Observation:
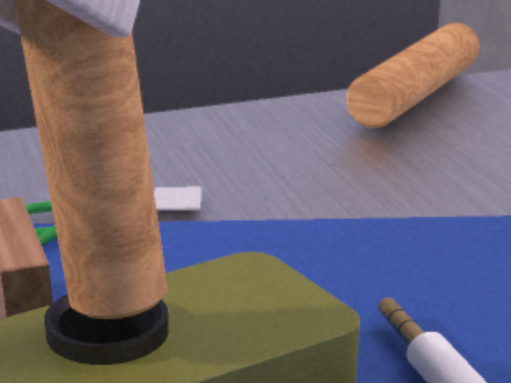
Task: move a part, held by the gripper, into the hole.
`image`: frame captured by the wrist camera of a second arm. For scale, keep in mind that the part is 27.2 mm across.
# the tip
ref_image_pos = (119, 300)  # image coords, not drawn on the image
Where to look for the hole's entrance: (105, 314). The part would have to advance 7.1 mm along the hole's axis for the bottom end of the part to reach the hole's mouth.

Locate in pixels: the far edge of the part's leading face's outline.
(118, 283)
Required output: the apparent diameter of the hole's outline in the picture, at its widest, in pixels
97 px
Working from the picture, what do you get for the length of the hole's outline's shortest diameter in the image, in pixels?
48 px
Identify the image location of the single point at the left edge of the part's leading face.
(77, 306)
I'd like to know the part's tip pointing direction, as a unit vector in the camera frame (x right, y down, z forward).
[0.15, 0.91, 0.39]
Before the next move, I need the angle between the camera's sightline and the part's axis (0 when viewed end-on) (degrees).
66°
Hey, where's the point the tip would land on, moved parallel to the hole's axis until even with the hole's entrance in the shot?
(120, 322)
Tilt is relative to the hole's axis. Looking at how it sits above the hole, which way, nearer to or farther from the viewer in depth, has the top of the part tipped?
Away from the viewer
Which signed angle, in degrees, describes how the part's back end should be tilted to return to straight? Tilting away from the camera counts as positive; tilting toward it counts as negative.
-5°
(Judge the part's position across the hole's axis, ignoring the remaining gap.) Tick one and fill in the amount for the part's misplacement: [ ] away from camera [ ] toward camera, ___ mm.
Toward camera, 5.3 mm
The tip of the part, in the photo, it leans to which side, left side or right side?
right
